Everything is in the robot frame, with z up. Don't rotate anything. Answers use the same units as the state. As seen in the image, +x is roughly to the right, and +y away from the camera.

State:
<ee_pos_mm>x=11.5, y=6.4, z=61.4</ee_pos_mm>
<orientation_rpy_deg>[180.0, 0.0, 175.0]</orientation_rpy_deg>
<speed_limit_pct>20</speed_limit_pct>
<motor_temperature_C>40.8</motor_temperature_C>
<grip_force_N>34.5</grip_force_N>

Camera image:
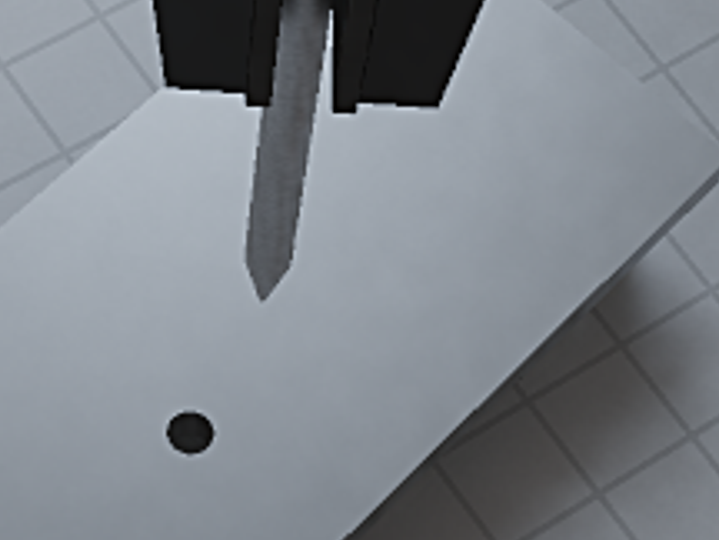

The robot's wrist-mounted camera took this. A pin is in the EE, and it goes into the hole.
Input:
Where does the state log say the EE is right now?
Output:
x=11.5, y=6.4, z=61.4

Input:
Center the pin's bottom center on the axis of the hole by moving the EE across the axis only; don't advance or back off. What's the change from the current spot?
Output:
x=-4.1, y=1.7, z=0.0

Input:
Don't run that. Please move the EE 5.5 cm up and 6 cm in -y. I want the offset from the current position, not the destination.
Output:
x=0.0, y=-60.0, z=55.0
